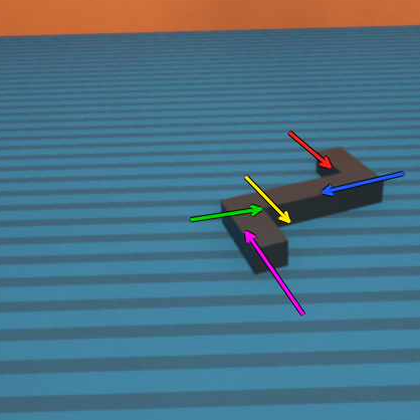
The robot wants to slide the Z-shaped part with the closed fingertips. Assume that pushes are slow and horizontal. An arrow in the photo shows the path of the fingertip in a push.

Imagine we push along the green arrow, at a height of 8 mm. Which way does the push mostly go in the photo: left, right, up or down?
right

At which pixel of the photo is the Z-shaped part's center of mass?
(304, 201)

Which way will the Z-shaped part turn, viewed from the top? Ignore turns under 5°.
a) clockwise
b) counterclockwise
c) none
c
